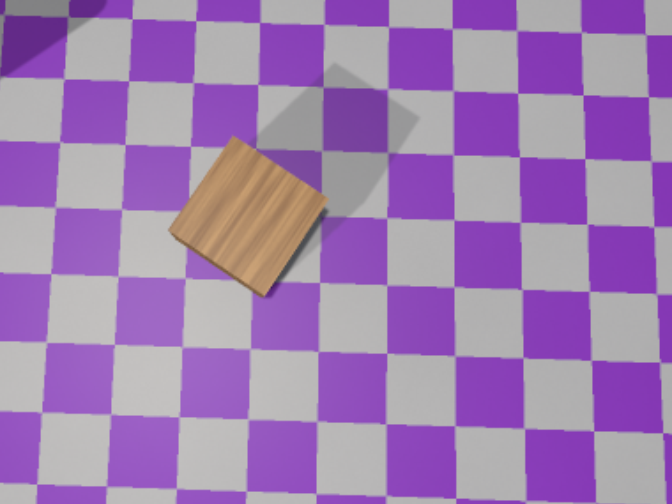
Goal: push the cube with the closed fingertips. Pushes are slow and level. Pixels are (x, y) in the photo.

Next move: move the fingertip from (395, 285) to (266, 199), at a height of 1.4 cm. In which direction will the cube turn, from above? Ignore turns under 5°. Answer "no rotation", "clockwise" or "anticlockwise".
anticlockwise
